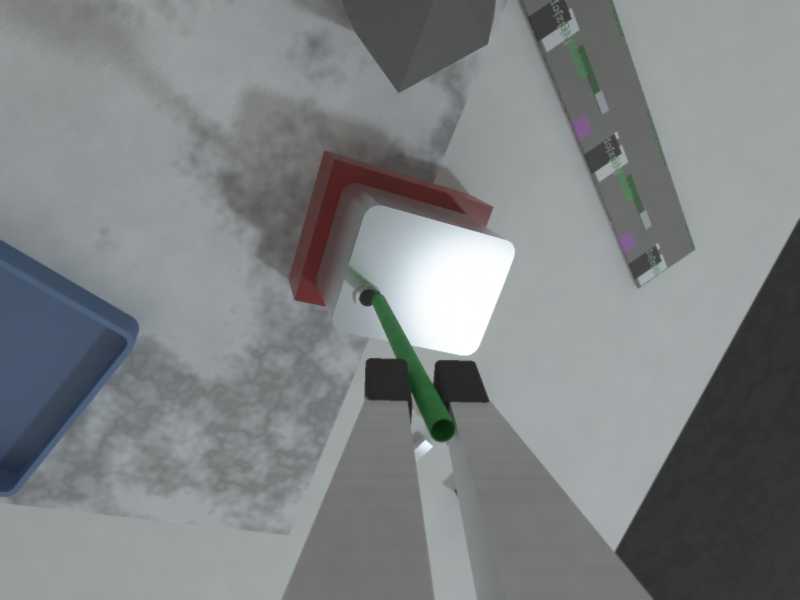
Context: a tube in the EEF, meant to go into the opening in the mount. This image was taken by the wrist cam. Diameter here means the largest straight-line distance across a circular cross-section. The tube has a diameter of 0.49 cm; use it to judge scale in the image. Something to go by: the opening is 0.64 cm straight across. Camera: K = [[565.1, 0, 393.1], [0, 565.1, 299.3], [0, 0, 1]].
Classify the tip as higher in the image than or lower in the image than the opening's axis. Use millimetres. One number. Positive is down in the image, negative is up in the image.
+0.7
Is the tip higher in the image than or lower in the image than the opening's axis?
Lower
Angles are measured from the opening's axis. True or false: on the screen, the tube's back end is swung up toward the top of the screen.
True
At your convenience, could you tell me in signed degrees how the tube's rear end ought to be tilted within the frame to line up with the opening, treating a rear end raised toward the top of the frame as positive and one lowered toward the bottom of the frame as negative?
-7.6°
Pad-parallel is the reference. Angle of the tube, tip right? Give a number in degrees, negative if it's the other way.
-6.1
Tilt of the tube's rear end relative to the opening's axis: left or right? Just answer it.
Left
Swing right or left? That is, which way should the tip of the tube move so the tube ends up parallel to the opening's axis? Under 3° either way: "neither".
Left
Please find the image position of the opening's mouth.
x=368, y=297
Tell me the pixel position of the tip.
x=378, y=300
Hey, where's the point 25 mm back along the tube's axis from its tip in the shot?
x=388, y=321
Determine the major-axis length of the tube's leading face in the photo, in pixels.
14 px
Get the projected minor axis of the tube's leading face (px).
14 px
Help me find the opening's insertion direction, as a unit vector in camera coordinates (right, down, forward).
[-0.26, -0.37, 0.89]
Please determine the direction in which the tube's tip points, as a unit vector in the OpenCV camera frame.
[-0.15, -0.25, 0.96]
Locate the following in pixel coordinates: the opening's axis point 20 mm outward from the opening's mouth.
x=382, y=321
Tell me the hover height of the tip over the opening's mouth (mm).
1.6 mm
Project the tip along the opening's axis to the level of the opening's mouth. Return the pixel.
x=377, y=298
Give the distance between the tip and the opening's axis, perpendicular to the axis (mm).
3.3 mm
